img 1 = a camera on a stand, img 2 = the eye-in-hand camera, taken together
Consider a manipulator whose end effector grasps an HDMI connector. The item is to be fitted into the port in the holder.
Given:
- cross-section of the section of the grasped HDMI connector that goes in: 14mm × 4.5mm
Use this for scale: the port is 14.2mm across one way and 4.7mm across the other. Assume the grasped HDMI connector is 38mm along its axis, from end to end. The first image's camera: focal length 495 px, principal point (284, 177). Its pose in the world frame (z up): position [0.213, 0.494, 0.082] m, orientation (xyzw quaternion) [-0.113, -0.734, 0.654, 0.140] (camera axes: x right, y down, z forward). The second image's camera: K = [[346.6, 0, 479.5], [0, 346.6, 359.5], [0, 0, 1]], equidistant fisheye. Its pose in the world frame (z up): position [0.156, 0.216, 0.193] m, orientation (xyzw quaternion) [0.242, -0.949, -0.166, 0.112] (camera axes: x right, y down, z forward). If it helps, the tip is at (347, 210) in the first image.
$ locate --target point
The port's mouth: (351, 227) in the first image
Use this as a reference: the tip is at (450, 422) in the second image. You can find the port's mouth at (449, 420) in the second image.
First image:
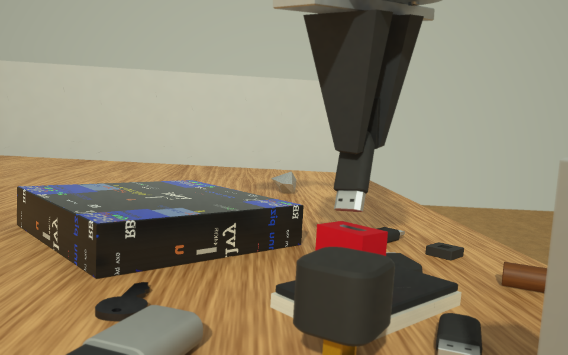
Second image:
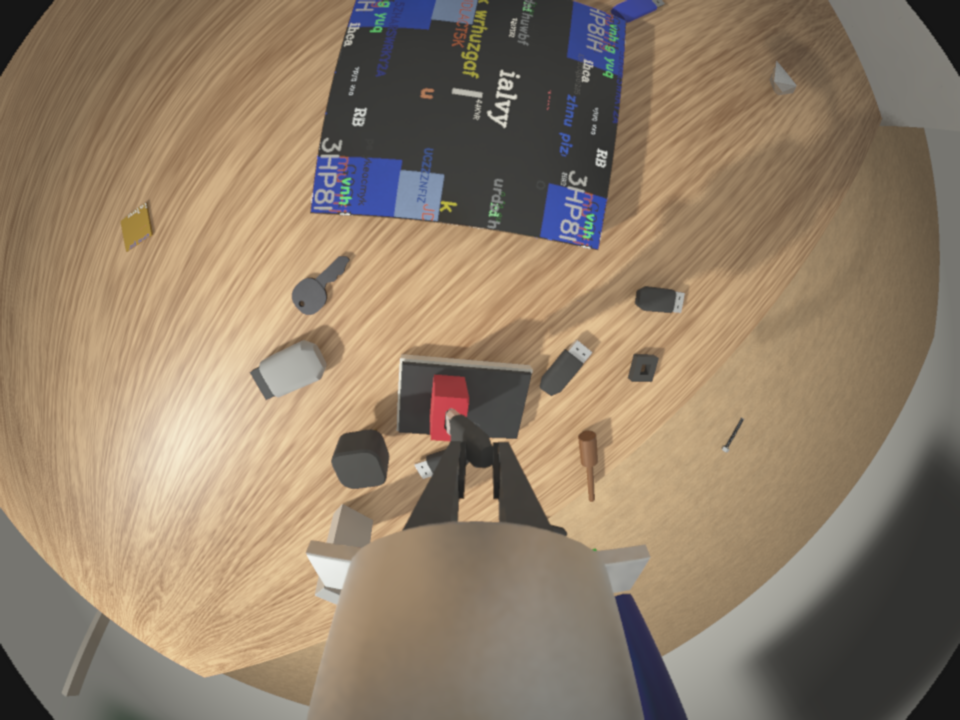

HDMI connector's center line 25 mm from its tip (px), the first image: (355, 159)
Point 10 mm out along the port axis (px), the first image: (353, 206)
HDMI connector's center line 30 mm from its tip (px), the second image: (478, 448)
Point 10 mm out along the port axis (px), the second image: (450, 430)
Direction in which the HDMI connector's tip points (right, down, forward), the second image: [-0.47, -0.23, 0.85]
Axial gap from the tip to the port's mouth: 8 mm
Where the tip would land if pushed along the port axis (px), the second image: (449, 414)
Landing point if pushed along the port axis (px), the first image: (346, 226)
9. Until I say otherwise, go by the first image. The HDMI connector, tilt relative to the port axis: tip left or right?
Left
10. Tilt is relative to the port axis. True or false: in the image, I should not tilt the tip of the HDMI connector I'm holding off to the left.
True
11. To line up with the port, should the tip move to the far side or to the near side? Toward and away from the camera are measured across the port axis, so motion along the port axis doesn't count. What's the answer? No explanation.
Near side
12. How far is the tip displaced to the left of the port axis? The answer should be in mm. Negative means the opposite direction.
+3
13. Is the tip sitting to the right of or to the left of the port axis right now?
Left
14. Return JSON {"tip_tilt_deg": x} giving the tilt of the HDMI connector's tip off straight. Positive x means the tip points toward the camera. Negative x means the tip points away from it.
{"tip_tilt_deg": 21}
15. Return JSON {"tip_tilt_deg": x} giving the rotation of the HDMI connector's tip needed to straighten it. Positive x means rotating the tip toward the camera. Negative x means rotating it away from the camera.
{"tip_tilt_deg": -21}
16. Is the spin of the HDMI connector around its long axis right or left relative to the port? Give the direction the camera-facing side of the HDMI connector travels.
Right
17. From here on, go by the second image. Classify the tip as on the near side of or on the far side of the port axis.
Near side
